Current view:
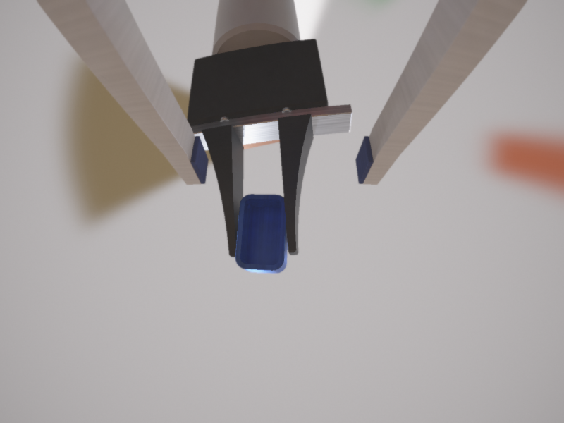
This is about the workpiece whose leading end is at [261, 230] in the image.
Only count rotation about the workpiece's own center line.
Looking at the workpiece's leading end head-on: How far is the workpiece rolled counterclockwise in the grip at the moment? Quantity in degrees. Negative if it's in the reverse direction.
-6
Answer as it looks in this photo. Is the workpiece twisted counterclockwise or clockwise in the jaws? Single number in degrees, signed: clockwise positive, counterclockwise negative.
6
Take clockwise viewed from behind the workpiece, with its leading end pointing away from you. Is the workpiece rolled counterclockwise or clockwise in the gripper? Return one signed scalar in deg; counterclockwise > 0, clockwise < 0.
6
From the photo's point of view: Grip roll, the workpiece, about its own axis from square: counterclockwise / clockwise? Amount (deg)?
Clockwise, 6°
